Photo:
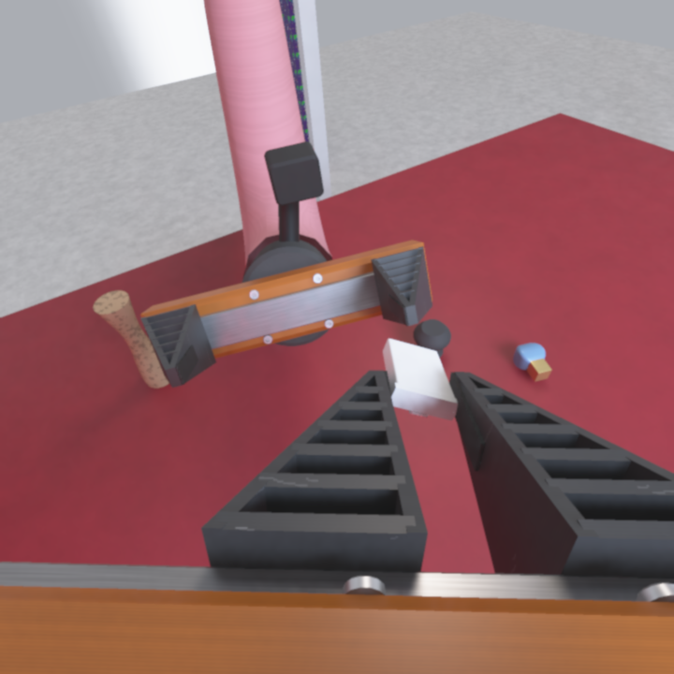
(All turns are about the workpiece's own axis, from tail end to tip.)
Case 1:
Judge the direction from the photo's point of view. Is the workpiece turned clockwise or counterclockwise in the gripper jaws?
clockwise
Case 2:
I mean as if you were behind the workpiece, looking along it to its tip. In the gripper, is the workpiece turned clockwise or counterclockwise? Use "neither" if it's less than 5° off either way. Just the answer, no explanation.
clockwise
